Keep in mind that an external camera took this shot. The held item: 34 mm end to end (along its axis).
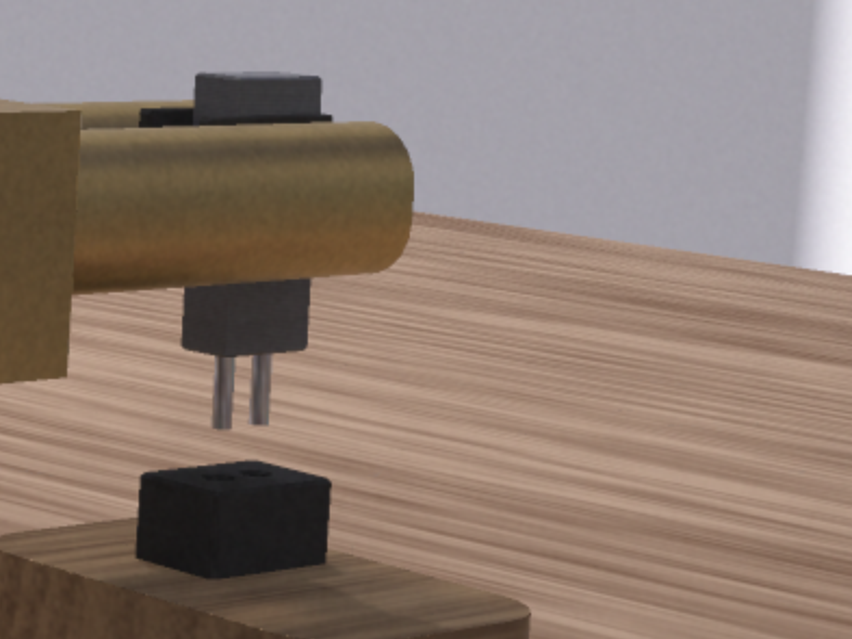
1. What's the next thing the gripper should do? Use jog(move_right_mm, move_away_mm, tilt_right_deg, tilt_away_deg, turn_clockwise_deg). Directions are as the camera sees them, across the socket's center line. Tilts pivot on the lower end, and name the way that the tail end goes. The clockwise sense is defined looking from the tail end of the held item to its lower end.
jog(0.0, 0.0, 1, 0, 0)
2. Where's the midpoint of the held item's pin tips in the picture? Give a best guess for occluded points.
(240, 426)
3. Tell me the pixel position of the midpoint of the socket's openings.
(236, 475)
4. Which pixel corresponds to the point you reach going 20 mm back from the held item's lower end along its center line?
(251, 221)
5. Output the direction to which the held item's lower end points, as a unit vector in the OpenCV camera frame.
[-0.05, 0.99, 0.10]
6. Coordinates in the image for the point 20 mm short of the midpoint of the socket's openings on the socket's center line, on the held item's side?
(249, 271)
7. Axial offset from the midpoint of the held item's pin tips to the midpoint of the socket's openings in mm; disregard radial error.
4.9 mm
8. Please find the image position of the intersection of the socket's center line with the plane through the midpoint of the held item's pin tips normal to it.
(239, 426)
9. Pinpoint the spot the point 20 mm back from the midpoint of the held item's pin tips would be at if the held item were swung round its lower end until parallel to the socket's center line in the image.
(253, 221)
